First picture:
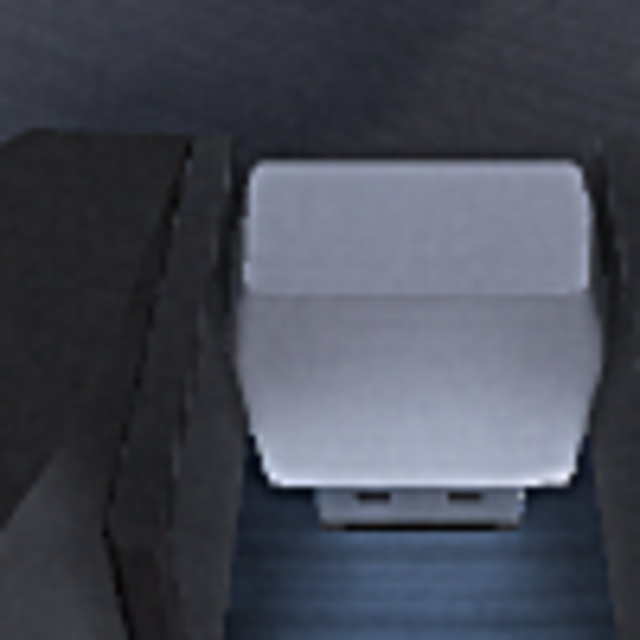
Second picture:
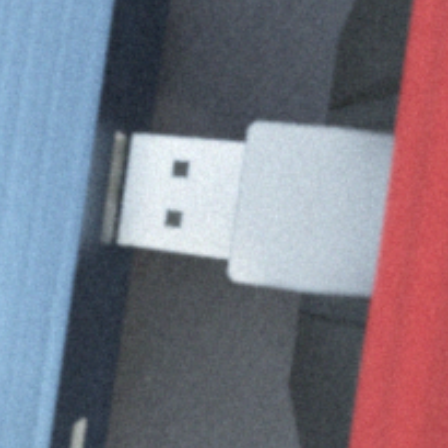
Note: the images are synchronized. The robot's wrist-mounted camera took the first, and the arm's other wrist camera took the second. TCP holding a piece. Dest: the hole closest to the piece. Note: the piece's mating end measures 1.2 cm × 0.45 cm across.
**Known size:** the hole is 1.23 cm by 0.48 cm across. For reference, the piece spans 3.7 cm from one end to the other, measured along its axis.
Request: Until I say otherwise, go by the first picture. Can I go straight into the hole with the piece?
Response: Yes. It's lined up and straight, so slide it straight in.

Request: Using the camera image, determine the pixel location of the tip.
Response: [419, 490]

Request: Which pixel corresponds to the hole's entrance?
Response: [420, 497]

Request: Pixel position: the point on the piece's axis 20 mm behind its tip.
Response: [418, 378]

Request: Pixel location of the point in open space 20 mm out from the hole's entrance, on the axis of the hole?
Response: [419, 387]

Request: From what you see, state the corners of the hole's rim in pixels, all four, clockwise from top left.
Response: [322, 461], [517, 461], [520, 530], [320, 531]

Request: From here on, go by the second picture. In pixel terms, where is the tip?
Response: [128, 189]

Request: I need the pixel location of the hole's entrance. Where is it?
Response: [113, 188]

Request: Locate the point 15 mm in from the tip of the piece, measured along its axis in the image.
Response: [272, 206]

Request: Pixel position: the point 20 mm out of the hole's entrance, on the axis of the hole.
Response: [307, 211]

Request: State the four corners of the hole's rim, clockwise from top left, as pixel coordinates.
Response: [117, 130], [126, 136], [110, 244], [100, 242]

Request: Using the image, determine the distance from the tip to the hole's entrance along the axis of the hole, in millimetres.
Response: 1.6

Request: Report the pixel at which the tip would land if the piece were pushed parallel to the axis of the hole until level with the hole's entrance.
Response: [114, 188]

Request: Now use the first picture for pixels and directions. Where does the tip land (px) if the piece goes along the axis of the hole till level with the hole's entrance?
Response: [419, 497]

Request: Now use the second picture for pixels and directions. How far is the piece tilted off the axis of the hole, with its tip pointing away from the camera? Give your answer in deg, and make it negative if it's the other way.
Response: 0.2
